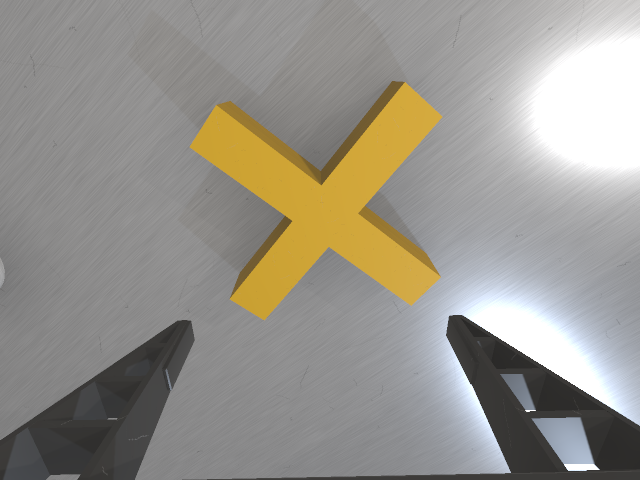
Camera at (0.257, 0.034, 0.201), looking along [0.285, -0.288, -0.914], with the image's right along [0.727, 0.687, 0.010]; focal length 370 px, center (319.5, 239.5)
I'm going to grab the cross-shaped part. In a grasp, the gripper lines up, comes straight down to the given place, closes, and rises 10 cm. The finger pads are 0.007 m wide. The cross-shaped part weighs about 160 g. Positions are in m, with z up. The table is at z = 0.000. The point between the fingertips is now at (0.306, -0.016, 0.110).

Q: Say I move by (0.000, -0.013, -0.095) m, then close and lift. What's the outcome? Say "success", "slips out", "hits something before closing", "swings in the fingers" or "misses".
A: hits something before closing

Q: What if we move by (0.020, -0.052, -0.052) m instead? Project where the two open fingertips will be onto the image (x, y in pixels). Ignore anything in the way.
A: (196, 349) and (354, 346)

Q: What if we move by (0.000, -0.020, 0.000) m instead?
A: (156, 367) and (398, 362)

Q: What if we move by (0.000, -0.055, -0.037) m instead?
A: (145, 351) and (320, 348)

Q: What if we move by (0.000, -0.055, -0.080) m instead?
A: (177, 298) and (319, 296)
